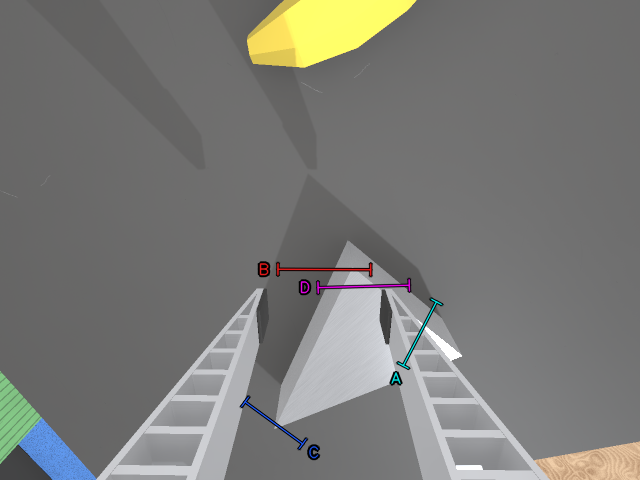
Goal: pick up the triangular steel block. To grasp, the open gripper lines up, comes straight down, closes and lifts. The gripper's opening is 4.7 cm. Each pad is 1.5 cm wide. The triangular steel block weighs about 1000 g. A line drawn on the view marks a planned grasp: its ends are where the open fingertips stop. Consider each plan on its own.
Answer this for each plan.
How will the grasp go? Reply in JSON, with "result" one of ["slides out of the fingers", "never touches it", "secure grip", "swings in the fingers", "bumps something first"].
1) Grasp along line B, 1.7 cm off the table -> {"result": "bumps something first"}
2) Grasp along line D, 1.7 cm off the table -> {"result": "slides out of the fingers"}
